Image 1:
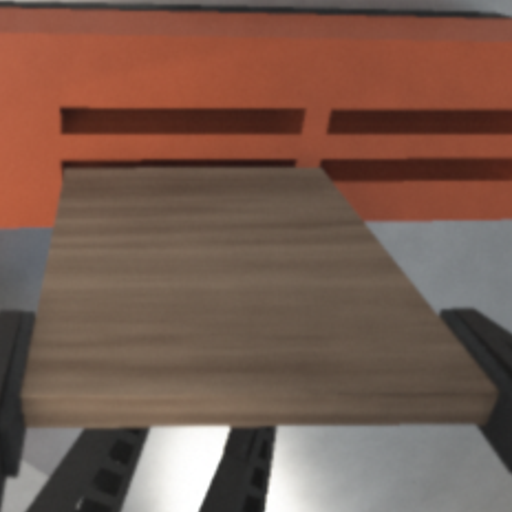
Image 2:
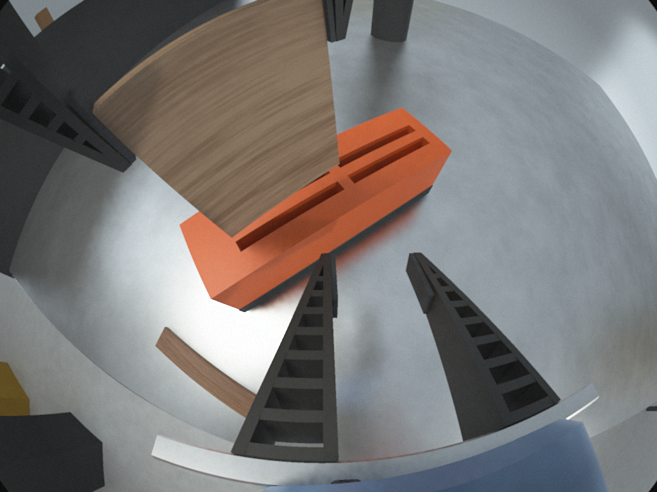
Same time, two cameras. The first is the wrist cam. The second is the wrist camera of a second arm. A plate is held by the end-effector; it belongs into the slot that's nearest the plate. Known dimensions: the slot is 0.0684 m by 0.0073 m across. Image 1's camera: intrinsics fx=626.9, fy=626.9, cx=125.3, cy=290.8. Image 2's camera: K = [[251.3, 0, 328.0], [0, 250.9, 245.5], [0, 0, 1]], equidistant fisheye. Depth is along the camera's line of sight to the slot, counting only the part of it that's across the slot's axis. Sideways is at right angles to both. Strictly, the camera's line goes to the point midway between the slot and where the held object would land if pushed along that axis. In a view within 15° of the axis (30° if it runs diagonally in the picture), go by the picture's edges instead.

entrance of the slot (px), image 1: x=180, y=171
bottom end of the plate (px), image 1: x=192, y=179
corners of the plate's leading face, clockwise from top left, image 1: x=64, y=168, x=320, y=167, x=317, y=189, x=65, y=190
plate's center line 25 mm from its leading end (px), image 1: x=203, y=218
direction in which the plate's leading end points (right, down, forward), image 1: [-0.01, -0.52, 0.85]
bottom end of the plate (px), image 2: x=283, y=195
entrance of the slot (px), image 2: x=290, y=214
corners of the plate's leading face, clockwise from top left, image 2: x=227, y=229, x=332, y=157, x=339, y=163, x=232, y=238
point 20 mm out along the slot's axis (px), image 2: x=284, y=194
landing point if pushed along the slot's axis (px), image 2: x=287, y=209
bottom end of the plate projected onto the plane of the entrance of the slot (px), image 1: x=182, y=159

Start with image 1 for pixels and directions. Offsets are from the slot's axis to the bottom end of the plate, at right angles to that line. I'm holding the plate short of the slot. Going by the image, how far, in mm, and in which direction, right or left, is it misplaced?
1.9 mm, right

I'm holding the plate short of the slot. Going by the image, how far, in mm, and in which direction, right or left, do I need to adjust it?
1.9 mm, left

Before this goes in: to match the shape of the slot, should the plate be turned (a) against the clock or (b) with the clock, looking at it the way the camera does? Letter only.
b

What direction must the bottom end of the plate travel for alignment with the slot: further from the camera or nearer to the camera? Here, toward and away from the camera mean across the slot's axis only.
further

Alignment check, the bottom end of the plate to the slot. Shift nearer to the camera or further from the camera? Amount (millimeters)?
3.1 mm further

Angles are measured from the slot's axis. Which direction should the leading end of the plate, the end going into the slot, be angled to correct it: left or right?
left

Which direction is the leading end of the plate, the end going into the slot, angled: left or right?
right

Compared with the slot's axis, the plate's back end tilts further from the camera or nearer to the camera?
nearer

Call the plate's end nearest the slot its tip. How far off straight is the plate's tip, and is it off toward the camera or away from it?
3°, away from the camera

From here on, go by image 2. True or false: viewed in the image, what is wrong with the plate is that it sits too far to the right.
False

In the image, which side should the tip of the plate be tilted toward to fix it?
Left

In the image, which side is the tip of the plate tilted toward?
Right
